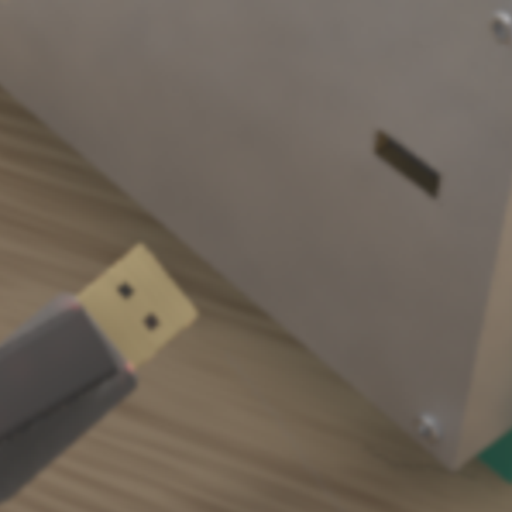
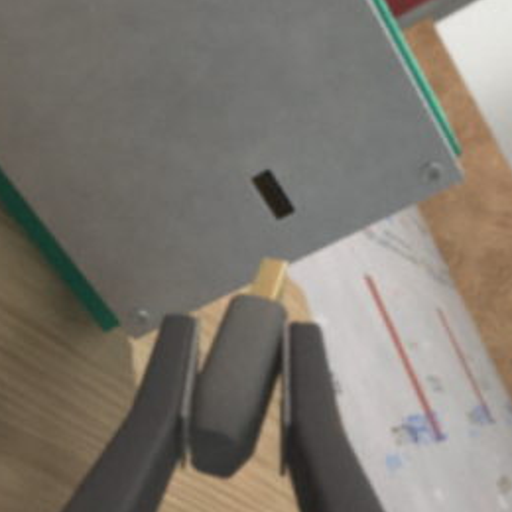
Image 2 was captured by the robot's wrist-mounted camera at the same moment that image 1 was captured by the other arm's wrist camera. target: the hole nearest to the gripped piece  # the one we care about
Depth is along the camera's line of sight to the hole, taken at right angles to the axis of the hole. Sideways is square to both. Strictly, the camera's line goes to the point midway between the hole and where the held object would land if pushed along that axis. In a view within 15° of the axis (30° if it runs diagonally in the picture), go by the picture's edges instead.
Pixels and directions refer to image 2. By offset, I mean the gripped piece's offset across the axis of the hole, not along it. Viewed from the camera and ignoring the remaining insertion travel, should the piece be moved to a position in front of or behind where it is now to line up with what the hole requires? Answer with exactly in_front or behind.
behind
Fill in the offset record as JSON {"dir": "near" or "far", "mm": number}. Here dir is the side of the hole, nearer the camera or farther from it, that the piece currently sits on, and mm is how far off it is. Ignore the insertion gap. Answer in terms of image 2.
{"dir": "near", "mm": 3.2}
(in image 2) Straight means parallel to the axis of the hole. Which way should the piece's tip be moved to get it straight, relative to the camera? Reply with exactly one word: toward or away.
away
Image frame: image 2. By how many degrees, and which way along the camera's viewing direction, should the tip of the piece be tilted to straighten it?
8° away from the camera
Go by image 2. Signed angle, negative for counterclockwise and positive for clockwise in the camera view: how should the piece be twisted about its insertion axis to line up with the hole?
-33°
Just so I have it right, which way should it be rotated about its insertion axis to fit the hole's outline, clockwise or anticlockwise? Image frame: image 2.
Anticlockwise
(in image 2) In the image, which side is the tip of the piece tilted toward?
Right
